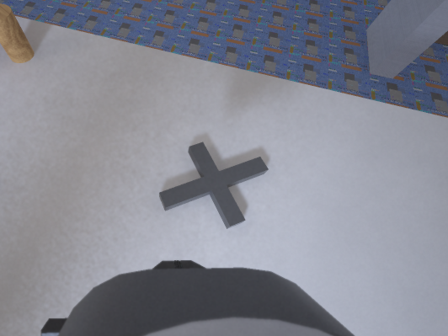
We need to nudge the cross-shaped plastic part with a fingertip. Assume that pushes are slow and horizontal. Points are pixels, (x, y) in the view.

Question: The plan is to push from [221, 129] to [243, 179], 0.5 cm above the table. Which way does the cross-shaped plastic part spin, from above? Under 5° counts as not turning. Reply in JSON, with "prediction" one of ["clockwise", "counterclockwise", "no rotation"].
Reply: {"prediction": "clockwise"}
